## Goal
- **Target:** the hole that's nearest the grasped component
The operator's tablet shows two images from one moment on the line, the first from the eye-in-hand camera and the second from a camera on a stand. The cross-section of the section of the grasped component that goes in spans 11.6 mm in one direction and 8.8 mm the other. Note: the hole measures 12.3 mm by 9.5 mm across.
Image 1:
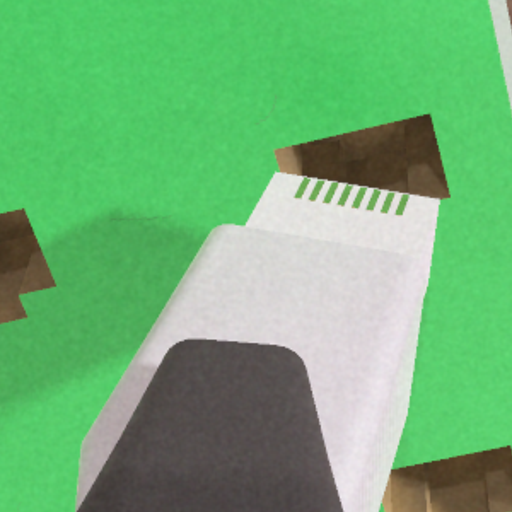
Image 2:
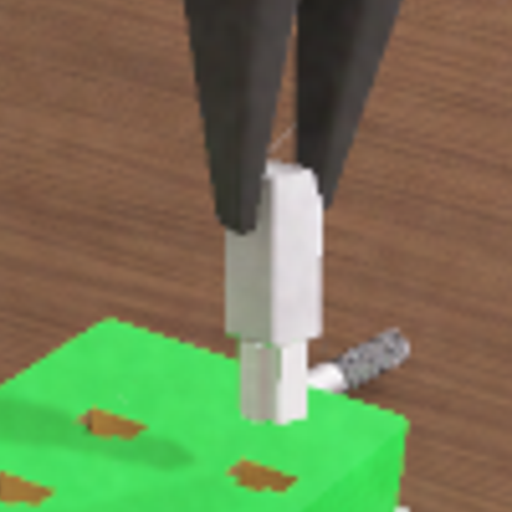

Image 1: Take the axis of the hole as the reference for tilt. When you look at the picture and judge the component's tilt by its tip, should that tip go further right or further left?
The tip should go further left.
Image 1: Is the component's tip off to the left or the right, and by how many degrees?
The right, 10°
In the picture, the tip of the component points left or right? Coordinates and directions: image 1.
right
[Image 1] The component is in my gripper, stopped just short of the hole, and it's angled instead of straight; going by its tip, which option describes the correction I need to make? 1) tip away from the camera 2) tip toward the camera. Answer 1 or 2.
2
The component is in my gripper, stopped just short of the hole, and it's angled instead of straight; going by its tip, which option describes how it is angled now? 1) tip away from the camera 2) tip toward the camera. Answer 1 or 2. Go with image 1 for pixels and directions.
1
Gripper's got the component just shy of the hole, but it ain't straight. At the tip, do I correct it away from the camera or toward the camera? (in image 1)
Toward
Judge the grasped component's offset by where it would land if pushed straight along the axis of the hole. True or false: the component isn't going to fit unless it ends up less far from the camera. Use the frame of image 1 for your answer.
False
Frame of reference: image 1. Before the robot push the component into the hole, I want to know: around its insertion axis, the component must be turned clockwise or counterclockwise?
Counterclockwise
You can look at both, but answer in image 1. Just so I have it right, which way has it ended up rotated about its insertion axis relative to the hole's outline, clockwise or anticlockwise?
Clockwise
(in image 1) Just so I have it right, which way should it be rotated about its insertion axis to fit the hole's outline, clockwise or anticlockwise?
Anticlockwise
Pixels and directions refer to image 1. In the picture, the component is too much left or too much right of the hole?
Too much left
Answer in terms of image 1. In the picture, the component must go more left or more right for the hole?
More right
